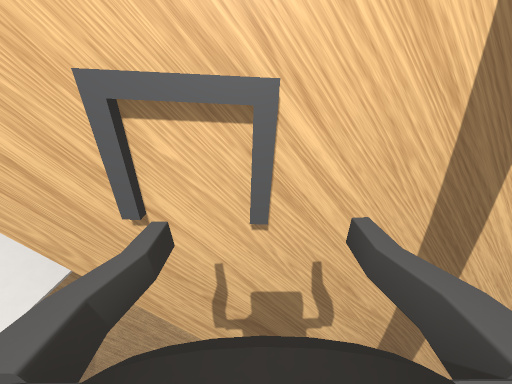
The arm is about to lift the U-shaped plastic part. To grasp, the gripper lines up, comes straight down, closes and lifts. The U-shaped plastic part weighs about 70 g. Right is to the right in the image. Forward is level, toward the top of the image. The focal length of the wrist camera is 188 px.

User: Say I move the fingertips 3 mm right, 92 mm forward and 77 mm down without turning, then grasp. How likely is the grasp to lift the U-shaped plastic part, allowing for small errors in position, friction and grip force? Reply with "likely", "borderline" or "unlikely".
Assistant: unlikely

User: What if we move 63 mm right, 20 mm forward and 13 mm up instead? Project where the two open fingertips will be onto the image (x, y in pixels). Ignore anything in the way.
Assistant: (287, 218) and (509, 213)

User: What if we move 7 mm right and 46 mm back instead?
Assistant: (194, 287) and (343, 285)
